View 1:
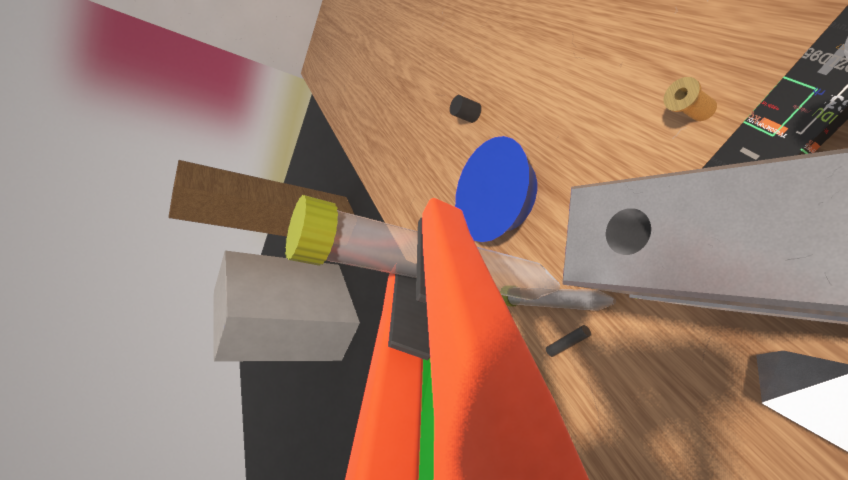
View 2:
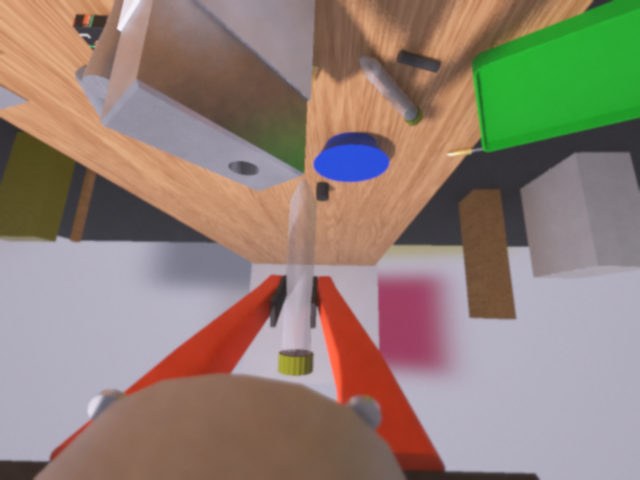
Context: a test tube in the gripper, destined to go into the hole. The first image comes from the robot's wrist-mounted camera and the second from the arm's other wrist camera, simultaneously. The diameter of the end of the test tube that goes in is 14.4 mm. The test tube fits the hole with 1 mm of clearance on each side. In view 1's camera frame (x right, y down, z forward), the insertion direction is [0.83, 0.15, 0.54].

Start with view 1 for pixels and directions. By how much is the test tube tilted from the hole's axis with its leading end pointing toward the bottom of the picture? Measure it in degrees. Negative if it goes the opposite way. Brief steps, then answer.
Leading end at [556, 286]
50 mm back along its center line: [449, 262]
If it were straight, that would be at [453, 272]
The difference has a component of 8.3 px toward the top of the picture
At about 3.08 px/mm, that's 8.3 / 3.08 = 2.7 mm
Its rear end leans asin(2.7 / 50) = 3° that way, so its leading end points toward the bottom of the picture
Answer: 3
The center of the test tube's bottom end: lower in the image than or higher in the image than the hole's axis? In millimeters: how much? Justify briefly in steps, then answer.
Leading end at [556, 286], hole at [627, 231]
Gap along the axis ≈ 2.9 mm
Pushed straight in, it lands at [561, 287]
Its miss has a component of 67.5 px toward the bottom of the picture
Scale that way ≈ 2.73 px/mm
Offset = 67.5 / 2.73 = 24.7 mm
Answer: lower, 24.7 mm
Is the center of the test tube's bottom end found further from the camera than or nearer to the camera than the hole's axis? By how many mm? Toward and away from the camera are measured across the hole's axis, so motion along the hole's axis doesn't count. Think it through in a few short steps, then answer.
View 1: leading end at [556, 286], hole at [627, 231]
View 2: leading end at [304, 180], hole at [244, 168]
Let g be the gap along the axis, d the offset away from view 1's camera, and s the offset downward in view 1
s ≈ 24.7 mm
In view 1 it looks 16.7 mm out along the axis: 0.53 g + 0.84 d - 0.12 s = 16.7
In view 2 it looks 1.1 mm out along the axis: 0.9 g + 0.3 d - 0.33 s = 1.1
Solving: g = 3.1 mm, d = 21.4 mm
Answer: further, 21.4 mm
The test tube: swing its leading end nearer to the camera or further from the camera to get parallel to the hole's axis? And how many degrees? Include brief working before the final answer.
If it were straight, the test tube would be seen about 39° from end-on
It's seen about 43° from end-on
Its rear end leans 43 - 39 = 4° further from the camera, so its leading end points nearer to the camera
Answer: further, 4°
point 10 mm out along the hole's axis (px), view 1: [610, 226]
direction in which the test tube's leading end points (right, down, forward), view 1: [0.85, 0.21, 0.48]
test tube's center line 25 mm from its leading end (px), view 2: [302, 224]
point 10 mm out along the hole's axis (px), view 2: [242, 185]
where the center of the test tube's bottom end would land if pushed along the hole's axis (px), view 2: [304, 175]
